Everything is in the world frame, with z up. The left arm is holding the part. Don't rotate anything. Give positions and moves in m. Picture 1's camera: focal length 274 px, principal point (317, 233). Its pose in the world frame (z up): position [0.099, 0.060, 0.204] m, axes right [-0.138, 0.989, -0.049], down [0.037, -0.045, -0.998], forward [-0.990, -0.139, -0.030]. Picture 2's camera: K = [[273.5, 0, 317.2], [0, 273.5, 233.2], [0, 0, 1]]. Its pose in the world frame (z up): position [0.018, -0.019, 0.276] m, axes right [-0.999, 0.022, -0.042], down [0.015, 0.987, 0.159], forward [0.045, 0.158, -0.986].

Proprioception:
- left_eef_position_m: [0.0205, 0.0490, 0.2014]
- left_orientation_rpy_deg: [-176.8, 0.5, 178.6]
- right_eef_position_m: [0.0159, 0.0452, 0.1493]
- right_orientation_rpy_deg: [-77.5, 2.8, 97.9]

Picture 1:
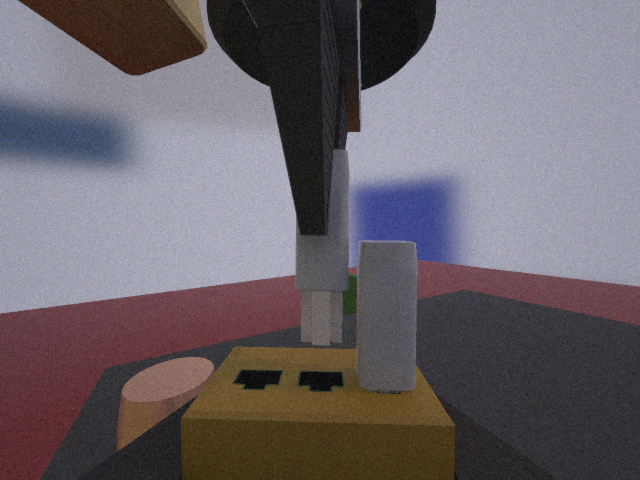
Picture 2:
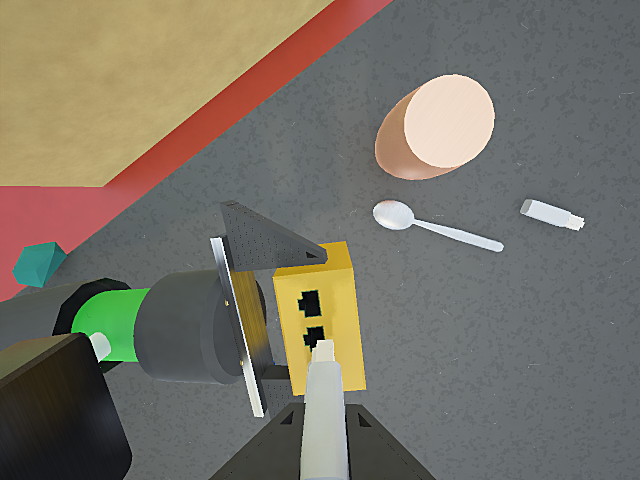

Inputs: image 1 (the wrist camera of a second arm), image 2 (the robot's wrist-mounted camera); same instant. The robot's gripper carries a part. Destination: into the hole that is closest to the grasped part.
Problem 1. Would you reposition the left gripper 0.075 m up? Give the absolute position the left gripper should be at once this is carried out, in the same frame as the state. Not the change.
[0.0205, 0.0490, 0.2764]
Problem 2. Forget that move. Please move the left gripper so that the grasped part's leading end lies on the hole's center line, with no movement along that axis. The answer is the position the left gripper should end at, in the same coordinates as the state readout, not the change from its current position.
[0.0249, 0.0494, 0.2014]
